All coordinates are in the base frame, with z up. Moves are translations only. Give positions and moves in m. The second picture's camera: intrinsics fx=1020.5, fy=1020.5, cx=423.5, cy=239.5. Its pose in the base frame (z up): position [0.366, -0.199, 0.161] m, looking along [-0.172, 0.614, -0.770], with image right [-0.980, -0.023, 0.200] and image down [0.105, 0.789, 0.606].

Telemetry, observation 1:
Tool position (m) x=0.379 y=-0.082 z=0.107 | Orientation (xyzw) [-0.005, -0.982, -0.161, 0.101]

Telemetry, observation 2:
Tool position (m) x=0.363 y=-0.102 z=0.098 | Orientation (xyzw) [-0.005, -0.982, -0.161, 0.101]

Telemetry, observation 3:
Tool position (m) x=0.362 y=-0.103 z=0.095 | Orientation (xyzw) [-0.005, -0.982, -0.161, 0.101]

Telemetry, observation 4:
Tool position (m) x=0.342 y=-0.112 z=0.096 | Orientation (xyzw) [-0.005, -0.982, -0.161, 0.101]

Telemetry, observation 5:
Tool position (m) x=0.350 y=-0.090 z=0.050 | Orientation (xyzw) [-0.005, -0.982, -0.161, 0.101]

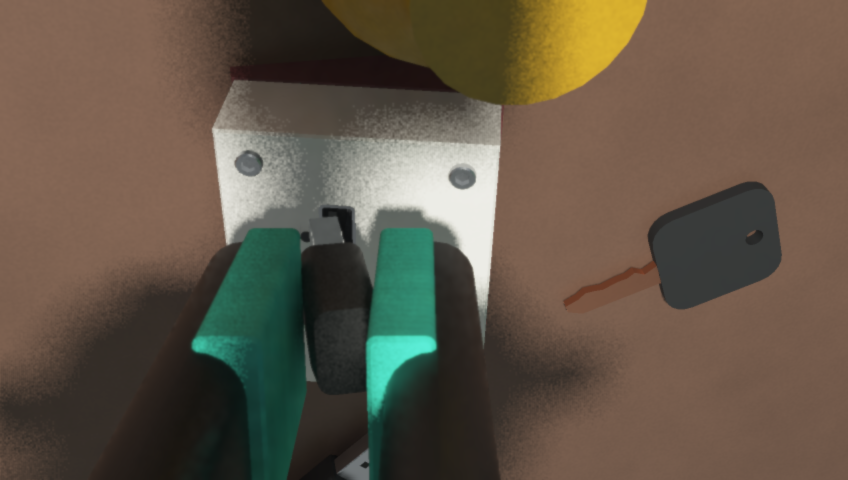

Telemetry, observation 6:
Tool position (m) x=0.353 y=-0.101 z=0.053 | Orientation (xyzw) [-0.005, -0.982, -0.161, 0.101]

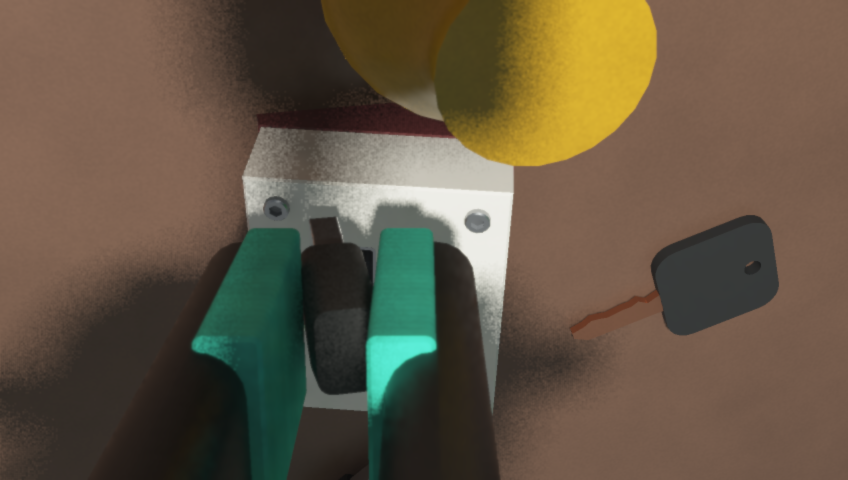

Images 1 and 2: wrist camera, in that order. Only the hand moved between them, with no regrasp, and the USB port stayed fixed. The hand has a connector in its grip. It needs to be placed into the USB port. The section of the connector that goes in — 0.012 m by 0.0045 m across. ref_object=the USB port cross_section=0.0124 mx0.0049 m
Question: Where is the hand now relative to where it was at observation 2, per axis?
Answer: x=-0.010 y=0.001 z=-0.045
